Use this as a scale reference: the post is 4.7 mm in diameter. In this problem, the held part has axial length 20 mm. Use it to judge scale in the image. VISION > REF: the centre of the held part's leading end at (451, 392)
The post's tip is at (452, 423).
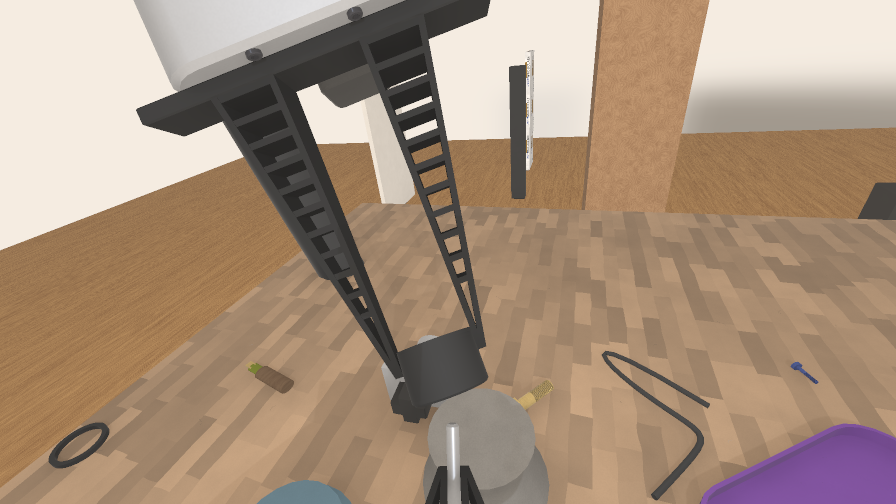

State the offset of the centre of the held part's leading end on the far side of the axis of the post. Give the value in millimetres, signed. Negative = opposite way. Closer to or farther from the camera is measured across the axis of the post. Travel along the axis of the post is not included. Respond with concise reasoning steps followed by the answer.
Leading end at (451, 392), post at (452, 423)
Gap along the axis ≈ 11.0 mm
Pushed straight on, it lands at (452, 424)
Its miss has a component of 0.9 px closer to the camera
Scale that way ≈ 0.64 px/mm
Offset = 0.9 / 0.64 = 1.4 mm
Answer: -1.4
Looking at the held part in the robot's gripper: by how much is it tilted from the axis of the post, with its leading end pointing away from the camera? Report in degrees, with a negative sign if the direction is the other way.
-2
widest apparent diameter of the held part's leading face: 81 px
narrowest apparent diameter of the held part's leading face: 9 px
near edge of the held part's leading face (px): (451, 397)
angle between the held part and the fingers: 21°
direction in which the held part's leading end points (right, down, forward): [0.33, 0.91, -0.24]
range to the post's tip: 14.9 cm
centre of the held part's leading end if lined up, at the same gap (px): (451, 391)
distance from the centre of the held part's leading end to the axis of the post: 1.5 mm
